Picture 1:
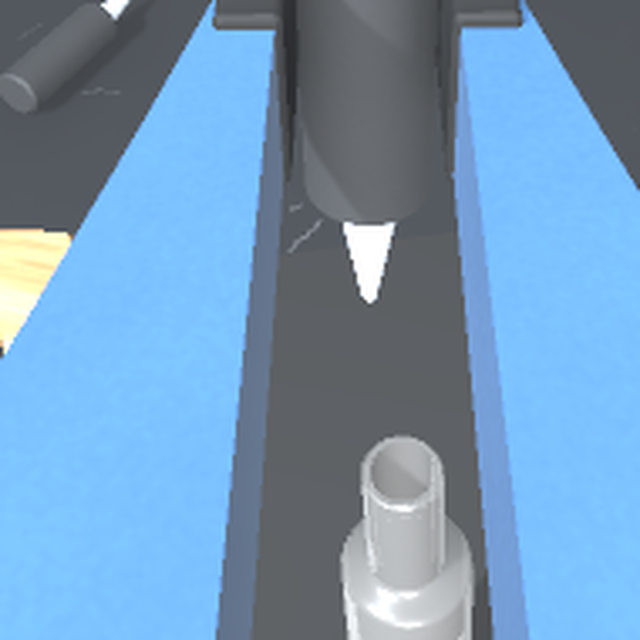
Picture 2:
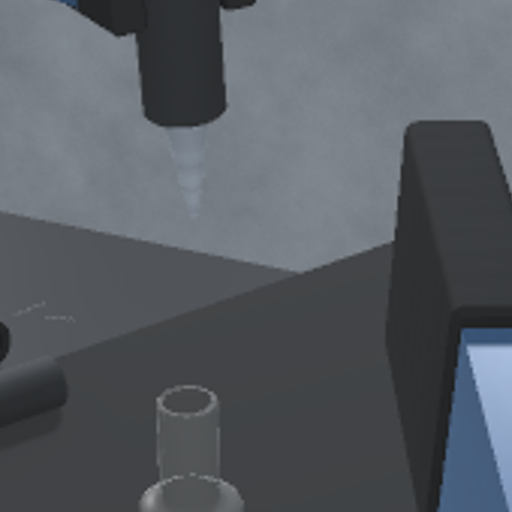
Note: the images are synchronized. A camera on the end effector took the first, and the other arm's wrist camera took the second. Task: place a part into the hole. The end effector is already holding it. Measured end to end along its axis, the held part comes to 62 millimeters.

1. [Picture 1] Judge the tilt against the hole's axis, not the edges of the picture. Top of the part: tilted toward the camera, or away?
Toward
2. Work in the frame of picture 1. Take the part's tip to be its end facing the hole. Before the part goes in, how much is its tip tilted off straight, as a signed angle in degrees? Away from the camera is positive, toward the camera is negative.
+2°
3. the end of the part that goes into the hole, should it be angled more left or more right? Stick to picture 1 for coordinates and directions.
right
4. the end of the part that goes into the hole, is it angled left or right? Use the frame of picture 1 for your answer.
left
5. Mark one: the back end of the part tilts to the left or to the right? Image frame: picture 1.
right
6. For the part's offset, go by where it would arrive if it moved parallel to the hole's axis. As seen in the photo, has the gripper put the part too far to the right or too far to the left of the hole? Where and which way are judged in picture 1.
It has put it too far to the left.
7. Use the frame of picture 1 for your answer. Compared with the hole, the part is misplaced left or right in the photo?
Left
